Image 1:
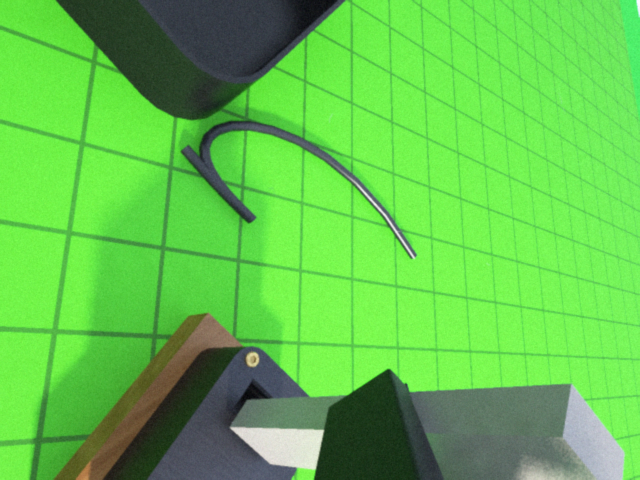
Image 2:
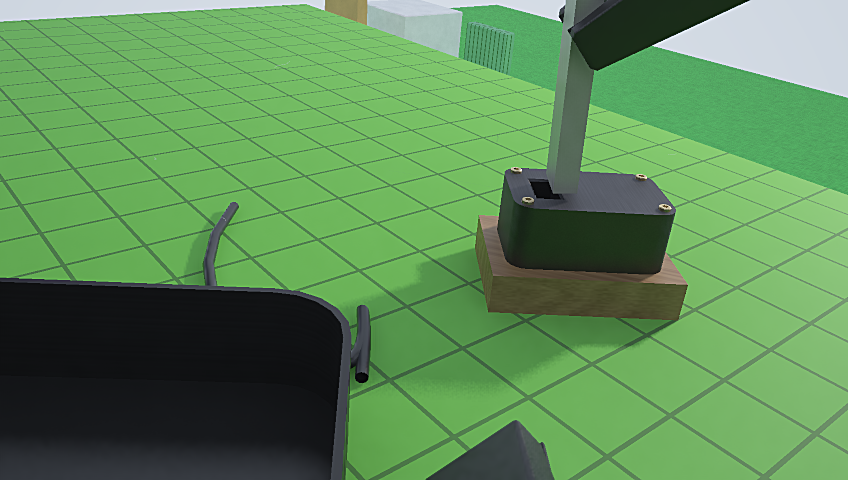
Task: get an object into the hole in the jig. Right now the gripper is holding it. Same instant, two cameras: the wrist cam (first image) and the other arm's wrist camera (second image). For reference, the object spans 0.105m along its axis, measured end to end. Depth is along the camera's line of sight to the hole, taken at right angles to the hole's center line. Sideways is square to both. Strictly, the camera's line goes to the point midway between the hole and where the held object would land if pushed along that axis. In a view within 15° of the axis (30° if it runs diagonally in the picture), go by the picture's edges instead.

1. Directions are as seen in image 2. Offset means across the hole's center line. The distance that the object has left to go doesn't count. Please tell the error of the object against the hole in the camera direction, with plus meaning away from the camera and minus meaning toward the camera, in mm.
+1.8 mm
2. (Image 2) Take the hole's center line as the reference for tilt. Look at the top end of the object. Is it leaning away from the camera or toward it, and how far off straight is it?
Toward the camera, 4 degrees
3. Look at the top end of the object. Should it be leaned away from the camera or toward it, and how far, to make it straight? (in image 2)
Away from the camera, 4 degrees
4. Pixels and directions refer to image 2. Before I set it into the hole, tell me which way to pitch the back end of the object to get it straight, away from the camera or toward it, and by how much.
Away from the camera by 4°
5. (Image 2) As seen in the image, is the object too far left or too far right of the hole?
Too far right
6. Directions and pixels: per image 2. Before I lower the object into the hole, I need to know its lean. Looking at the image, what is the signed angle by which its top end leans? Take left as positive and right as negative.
2°
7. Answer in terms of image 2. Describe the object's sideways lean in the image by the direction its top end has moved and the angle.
Left, 2°
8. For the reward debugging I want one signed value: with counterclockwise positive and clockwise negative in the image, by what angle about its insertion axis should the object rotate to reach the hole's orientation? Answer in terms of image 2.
2°
